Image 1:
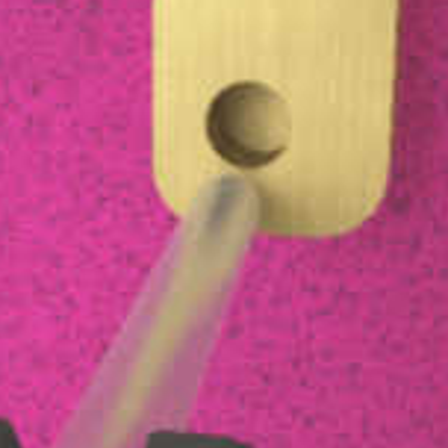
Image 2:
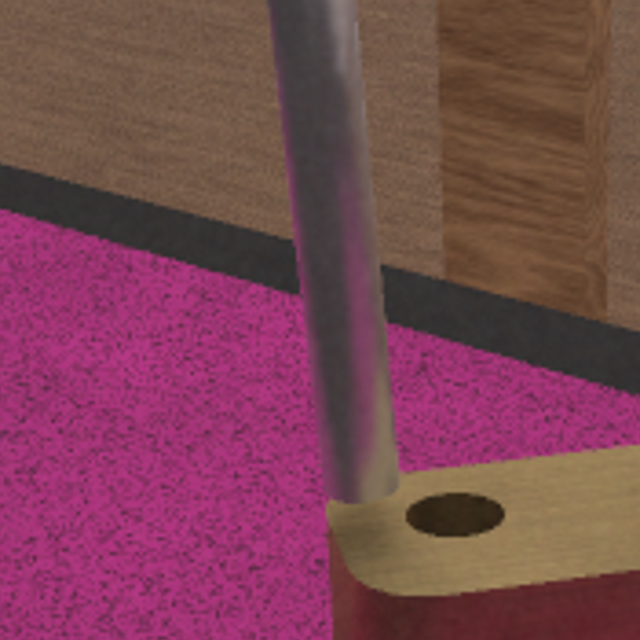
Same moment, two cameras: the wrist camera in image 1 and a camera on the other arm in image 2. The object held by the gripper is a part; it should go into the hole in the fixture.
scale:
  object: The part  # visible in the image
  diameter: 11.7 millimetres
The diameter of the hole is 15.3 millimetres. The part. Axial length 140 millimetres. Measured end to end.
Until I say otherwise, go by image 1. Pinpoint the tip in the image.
[226, 208]

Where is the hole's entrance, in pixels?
[248, 125]

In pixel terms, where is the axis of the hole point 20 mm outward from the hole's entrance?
[231, 141]

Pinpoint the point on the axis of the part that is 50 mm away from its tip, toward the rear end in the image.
[186, 296]

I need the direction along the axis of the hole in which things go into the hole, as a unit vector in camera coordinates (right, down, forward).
[0.10, -0.25, 0.96]

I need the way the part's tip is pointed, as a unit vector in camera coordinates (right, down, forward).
[0.06, -0.30, 0.95]

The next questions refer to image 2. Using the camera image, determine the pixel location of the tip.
[362, 484]

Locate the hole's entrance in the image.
[455, 514]

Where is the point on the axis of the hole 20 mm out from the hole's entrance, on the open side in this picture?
[452, 393]

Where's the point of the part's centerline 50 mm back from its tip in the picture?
[328, 167]

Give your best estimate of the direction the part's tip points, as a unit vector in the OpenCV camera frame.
[0.07, 0.85, 0.51]

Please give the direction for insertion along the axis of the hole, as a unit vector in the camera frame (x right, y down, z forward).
[0.02, 0.88, 0.47]

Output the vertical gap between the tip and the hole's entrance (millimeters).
6 mm

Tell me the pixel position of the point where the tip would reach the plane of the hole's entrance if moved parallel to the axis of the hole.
[363, 518]

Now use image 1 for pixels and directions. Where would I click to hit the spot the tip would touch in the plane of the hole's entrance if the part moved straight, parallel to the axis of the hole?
[231, 202]

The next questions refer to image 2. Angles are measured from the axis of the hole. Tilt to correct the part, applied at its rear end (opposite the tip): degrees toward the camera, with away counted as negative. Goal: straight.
-2.9°

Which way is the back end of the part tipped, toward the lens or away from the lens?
Toward the lens

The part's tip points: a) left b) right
b

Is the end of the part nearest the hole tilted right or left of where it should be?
right

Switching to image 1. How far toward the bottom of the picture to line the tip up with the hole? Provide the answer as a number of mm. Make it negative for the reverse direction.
-14

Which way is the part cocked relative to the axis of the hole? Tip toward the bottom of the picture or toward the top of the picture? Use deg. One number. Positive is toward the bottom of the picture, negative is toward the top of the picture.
-3.4

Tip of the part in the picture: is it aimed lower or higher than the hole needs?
higher
